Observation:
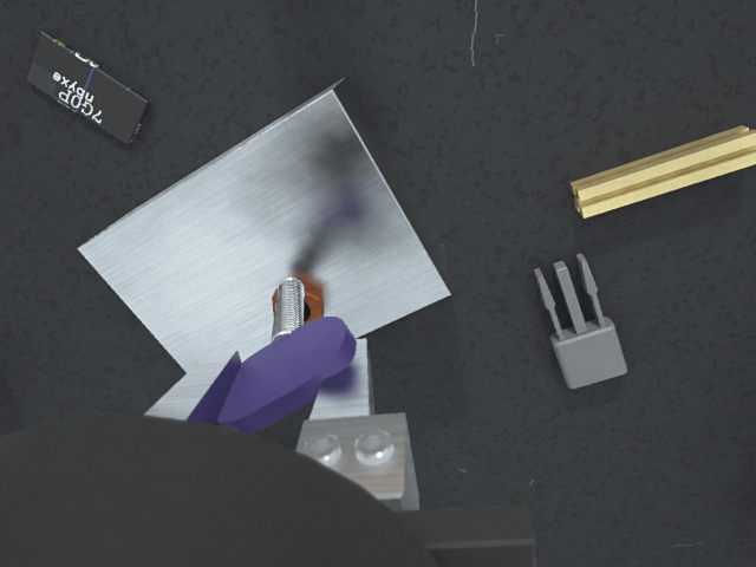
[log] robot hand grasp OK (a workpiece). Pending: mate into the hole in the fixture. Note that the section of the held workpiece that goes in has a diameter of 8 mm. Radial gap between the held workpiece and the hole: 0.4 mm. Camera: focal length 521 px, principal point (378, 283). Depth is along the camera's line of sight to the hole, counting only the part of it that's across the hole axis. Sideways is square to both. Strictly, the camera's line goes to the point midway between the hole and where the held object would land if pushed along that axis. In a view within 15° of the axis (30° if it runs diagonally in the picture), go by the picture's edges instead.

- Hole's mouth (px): (296, 311)
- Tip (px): (291, 289)
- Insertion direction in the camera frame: [0.06, -0.46, 0.89]
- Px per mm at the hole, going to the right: 3.3
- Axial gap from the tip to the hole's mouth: 0.8 mm
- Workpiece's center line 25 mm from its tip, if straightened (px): (271, 334)
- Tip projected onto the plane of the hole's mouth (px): (292, 288)

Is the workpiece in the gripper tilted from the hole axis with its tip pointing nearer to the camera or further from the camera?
Further

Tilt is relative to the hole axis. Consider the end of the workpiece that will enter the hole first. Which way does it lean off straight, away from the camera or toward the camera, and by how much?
Away from the camera, 6°

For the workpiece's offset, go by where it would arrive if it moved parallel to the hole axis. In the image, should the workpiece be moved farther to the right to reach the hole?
Yes

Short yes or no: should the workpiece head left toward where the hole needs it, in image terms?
No

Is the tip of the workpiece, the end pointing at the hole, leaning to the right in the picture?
No

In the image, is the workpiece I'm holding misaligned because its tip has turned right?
No

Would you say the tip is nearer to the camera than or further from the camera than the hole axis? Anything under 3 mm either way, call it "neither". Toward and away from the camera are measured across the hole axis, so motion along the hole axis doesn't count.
Nearer

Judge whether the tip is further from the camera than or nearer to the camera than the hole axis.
Nearer
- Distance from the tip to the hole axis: 8.0 mm
